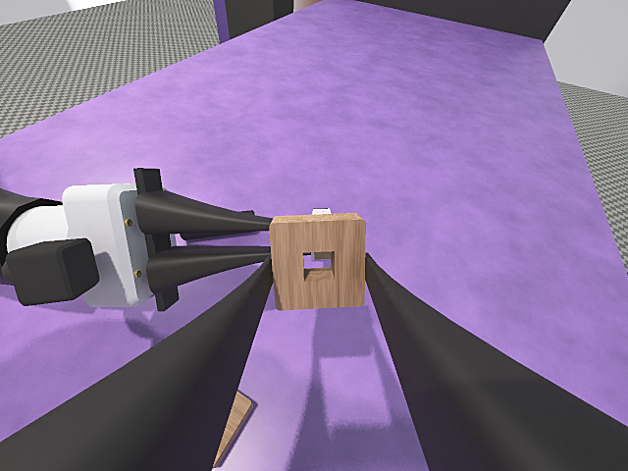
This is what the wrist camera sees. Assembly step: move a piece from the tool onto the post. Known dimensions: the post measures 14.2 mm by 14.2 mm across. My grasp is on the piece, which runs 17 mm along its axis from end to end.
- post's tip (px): (323, 250)
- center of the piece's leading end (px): (317, 254)
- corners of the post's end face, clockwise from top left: (313, 242), (331, 241), (332, 258), (314, 259)
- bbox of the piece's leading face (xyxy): [272, 212, 358, 294]
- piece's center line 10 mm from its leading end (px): (318, 261)
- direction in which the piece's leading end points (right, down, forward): [-0.04, -0.26, 0.96]
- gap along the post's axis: 8.2 mm
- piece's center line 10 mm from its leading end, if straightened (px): (316, 260)
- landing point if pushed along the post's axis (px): (317, 250)

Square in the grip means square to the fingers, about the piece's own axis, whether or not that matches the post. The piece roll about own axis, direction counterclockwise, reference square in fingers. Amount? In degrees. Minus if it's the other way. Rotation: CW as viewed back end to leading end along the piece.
0

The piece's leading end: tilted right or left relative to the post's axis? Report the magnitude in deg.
4 degrees left

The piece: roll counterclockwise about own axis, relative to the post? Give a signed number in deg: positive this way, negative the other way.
0
